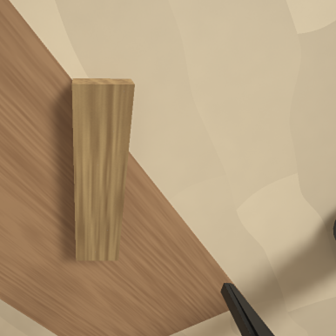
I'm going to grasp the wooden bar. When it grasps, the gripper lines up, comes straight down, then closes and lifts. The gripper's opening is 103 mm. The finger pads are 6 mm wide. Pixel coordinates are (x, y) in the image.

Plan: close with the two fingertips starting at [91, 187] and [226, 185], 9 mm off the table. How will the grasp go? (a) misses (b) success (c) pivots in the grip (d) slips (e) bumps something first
e
